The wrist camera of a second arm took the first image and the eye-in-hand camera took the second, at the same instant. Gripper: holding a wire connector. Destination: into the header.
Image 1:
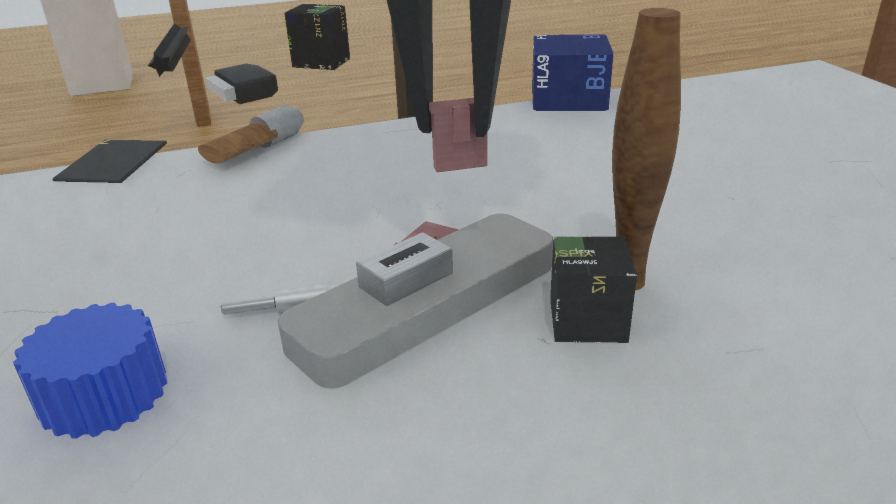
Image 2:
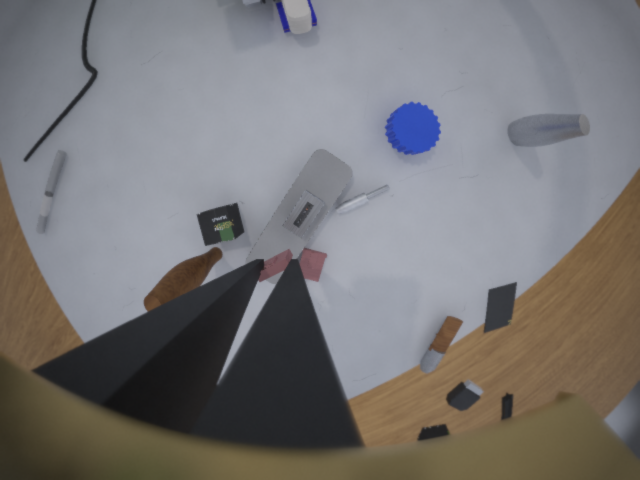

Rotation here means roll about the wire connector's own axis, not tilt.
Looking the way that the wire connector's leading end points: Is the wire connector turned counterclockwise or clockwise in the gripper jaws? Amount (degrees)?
counterclockwise, 28°
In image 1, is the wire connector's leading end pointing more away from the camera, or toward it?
away
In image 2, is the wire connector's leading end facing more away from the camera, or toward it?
away
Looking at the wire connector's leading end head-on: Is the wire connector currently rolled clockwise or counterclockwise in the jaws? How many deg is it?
clockwise, 28°
